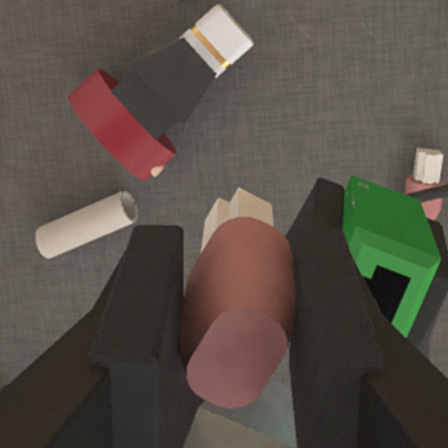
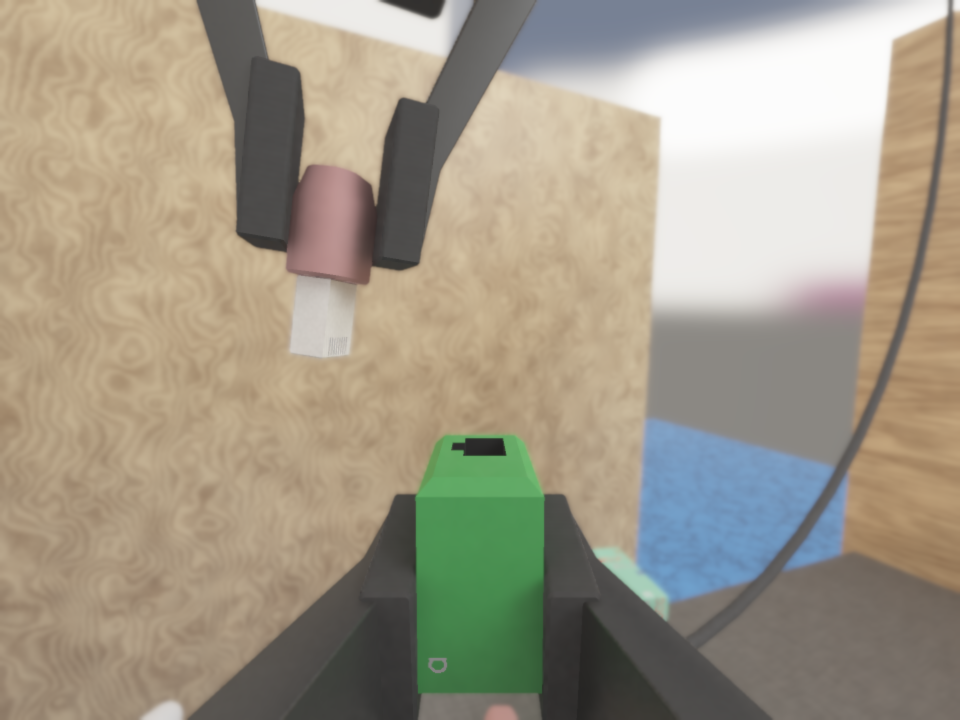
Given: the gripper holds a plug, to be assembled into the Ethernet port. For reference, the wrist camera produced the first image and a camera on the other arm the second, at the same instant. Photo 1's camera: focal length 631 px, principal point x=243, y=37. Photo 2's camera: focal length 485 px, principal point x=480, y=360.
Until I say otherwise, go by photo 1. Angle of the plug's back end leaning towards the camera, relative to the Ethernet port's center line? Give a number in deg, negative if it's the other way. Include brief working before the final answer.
If it were straight, the plug would be seen about 26° from end-on
It's seen about 28° from end-on
Its back end leans 28 - 26 = 2° further from the camera, so its tip points nearer to the camera
=> -2

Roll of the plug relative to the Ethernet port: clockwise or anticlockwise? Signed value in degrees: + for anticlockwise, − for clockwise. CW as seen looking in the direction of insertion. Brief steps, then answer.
Across its tip, its midline runs from x=217, y=210 to x=261, y=233
Matched to the Ethernet port, that would run from x=215, y=214 to x=262, y=229
So it's rolled about 10° clockwise
=> -10

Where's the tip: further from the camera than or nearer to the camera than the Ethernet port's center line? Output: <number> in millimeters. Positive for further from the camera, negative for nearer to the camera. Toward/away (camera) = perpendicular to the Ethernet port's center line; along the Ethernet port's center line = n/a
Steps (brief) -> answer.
Photo 1: tip at x=239, y=222, Ethernet port at x=382, y=297
Photo 2: tip at x=321, y=354, Ethernet port at x=484, y=446
Let g be the gap along the axis, d the offset away from photo 1's camera, and s the offset to the right in photo 1
s ≈ -27.3 mm
In photo 1 it looks -14.2 mm out along the axis: 0.51 g + 0.84 d + 0.16 s = -14.2
In photo 2 it looks 17.8 mm out along the axis: 0.97 g - 0.24 d + 0.08 s = 17.8
Solving: g = 15.4 mm, d = -21.1 mm
=> -21.1

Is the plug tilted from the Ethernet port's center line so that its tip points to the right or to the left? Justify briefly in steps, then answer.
Tip at x=239, y=222
30 mm back along its center line: x=237, y=333
If it were straight, that would be at x=207, y=321
The difference has a component of 29.5 px to the right
At about 7.62 px/mm, that's 29.5 / 7.62 = 3.9 mm
Its back end leans asin(3.9 / 30) = 7° that way, so its tip points to the left
=> left
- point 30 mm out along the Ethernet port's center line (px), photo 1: x=399, y=404
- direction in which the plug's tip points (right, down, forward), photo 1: [0.00, -0.20, 0.98]
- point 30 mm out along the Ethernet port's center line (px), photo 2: x=484, y=275
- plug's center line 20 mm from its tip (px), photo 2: x=332, y=253
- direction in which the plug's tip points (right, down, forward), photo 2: [-0.14, 0.99, 0.09]
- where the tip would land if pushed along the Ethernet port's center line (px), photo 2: x=323, y=431
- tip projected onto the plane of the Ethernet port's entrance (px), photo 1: x=249, y=188

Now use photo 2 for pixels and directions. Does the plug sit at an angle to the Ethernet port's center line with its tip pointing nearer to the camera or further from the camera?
further
